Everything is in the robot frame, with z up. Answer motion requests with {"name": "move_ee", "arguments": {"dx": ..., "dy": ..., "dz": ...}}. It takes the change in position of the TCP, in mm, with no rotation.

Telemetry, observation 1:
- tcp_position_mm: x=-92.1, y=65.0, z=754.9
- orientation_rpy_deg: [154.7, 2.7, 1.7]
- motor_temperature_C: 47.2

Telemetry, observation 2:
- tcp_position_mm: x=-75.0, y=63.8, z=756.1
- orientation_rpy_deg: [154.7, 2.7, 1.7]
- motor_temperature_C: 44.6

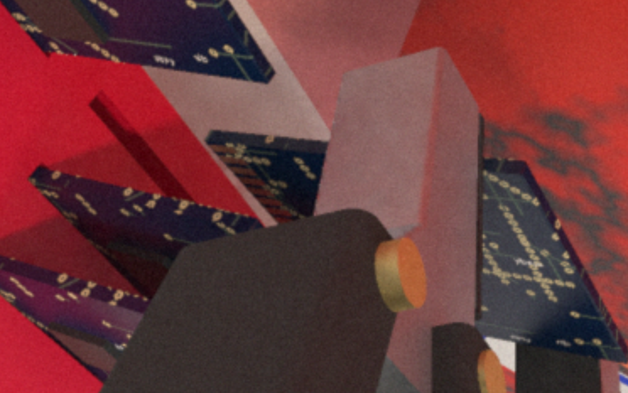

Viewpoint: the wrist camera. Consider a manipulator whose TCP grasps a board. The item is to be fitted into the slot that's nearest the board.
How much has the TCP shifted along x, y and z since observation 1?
x=17.1, y=-1.2, z=1.2
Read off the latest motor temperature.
44.6 C
